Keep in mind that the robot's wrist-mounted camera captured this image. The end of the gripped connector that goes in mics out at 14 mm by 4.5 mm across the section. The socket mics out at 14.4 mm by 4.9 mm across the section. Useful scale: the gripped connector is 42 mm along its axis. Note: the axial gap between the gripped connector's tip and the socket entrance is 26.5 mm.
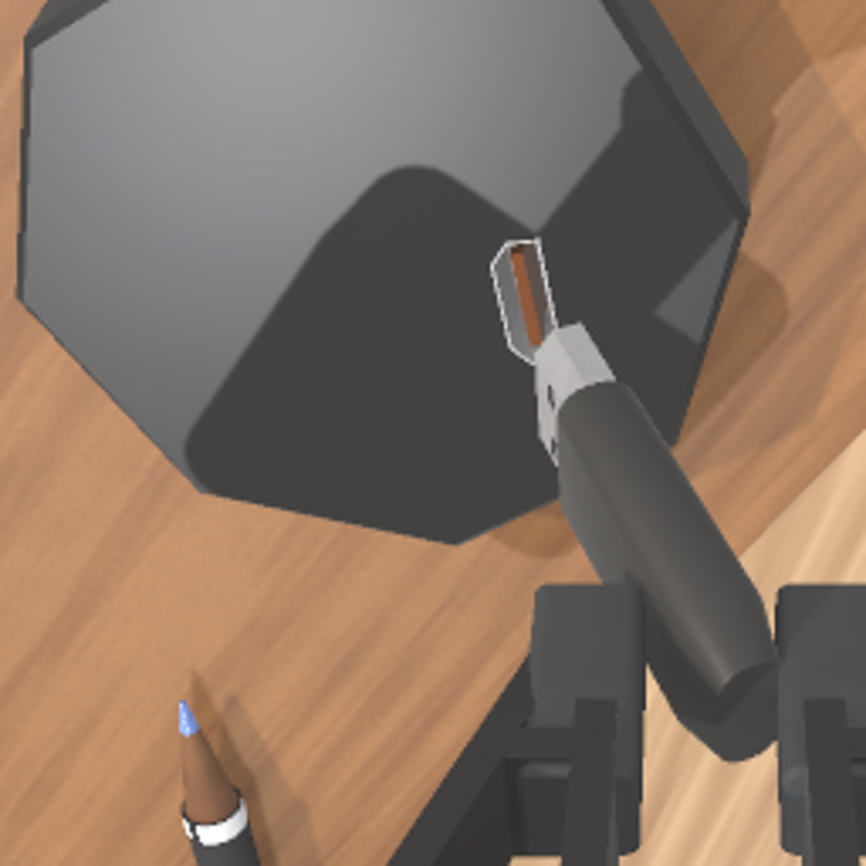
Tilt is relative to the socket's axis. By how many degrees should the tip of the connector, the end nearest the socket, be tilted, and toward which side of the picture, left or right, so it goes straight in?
24.6° to the right
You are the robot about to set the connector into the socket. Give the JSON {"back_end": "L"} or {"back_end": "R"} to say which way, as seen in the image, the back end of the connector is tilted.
{"back_end": "R"}
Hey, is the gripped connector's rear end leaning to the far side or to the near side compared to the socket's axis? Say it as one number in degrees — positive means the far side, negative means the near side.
2.4
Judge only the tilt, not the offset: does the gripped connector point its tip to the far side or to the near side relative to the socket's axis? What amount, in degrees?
2.4° to the near side
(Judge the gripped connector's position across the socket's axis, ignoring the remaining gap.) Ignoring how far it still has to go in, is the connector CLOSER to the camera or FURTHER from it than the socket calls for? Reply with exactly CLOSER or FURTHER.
CLOSER
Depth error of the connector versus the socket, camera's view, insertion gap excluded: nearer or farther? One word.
nearer
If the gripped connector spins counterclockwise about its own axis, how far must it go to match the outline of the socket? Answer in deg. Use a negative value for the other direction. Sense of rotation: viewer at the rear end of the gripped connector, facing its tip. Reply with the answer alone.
7.2
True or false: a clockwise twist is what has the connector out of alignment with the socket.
True
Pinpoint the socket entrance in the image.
(526, 304)
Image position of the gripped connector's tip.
(559, 387)
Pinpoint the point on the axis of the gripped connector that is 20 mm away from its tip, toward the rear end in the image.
(642, 529)
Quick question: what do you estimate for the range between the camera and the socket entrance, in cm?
20.1 cm
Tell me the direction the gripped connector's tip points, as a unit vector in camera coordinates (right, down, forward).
[-0.40, -0.68, 0.61]
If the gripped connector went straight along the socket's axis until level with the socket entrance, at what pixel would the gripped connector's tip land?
(575, 240)
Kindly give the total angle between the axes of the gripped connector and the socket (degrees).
24.7
